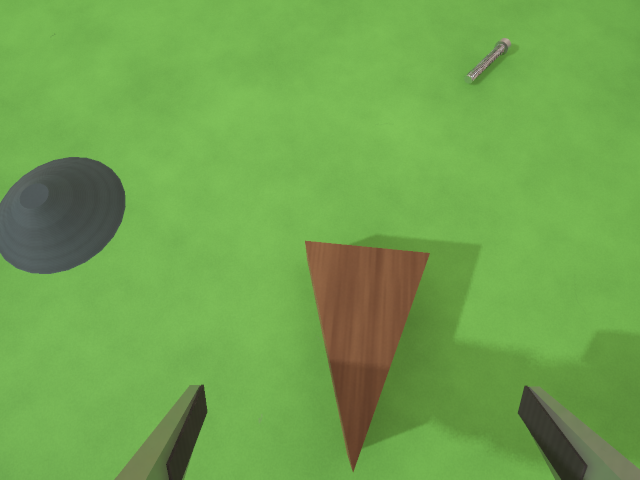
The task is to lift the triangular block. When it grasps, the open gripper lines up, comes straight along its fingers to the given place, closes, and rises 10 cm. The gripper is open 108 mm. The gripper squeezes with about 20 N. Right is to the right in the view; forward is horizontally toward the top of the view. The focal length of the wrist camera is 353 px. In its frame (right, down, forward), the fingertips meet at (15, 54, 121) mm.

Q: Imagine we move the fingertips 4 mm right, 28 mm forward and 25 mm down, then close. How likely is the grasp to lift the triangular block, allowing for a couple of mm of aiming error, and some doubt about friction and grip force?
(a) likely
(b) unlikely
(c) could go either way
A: a
